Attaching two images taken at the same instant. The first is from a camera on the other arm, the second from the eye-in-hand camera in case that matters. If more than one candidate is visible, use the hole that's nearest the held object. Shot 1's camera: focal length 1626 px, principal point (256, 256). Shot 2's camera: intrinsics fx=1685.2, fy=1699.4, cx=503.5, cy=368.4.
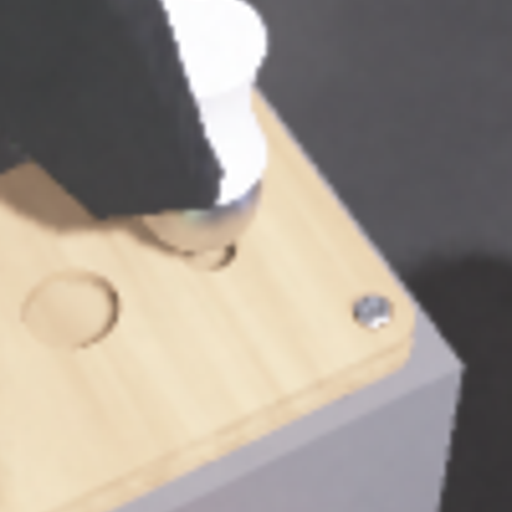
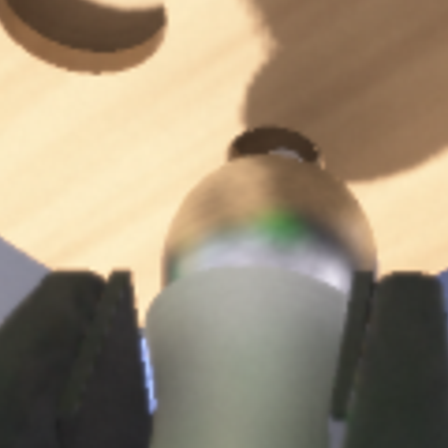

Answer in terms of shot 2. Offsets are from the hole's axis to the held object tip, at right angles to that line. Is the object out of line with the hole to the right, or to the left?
right

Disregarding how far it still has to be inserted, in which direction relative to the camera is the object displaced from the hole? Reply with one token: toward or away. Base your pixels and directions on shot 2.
toward

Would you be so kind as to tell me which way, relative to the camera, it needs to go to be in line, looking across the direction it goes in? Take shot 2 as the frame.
Away from the camera

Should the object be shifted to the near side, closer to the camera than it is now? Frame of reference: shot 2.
No
